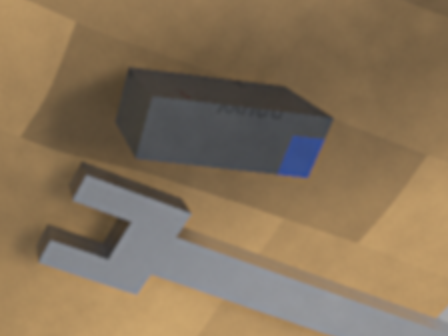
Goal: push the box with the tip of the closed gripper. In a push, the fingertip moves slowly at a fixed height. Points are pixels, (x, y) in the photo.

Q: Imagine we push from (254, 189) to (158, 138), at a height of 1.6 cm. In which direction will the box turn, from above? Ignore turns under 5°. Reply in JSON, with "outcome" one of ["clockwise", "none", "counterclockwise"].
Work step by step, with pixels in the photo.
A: In the photo, it goes mostly left.
The center of mass is at (214, 120).
The push's line passes below the center of mass.
Pushing left, below the center of mass, turns it clockwise.
Answer: {"outcome": "clockwise"}
